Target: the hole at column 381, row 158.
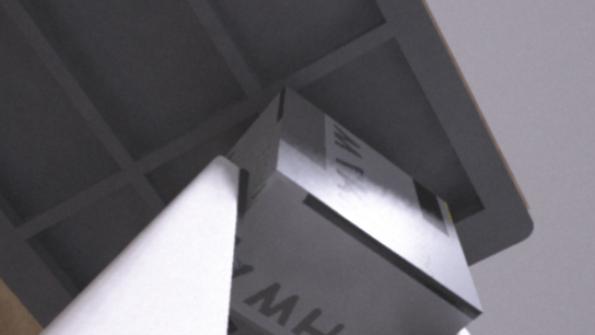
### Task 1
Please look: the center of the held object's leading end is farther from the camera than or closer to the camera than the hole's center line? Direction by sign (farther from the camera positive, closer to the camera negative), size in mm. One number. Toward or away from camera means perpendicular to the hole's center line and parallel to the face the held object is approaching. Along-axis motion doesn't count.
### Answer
+2.7
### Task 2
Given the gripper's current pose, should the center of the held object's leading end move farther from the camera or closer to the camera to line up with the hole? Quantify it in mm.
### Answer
2.7 mm closer
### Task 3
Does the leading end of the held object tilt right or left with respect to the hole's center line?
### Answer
Right
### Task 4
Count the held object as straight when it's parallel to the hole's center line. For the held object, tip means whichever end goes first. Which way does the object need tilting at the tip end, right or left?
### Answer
Left
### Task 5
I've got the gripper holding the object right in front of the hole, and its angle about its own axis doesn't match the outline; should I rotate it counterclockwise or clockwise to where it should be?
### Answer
Rotate it 22° clockwise.
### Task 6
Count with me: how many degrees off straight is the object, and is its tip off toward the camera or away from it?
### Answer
5 degrees, toward the camera.
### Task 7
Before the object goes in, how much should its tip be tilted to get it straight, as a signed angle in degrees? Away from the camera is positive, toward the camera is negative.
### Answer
+5°
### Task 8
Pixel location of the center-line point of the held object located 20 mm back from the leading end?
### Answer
(328, 240)
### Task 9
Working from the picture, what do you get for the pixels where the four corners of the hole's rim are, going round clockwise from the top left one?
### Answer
(270, 104), (394, 36), (485, 208), (370, 265)
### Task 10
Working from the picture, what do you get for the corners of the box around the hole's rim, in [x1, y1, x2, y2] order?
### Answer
[270, 36, 485, 265]
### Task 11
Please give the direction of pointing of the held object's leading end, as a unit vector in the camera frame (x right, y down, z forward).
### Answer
[0.03, -0.42, 0.90]
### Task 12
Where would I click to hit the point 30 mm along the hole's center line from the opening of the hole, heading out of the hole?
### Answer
(402, 220)
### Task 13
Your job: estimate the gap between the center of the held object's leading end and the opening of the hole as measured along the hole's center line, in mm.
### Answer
3.9
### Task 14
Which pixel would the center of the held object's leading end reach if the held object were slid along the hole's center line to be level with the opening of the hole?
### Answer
(326, 181)
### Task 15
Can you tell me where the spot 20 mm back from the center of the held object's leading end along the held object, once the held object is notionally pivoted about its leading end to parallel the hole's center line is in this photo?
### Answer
(332, 231)
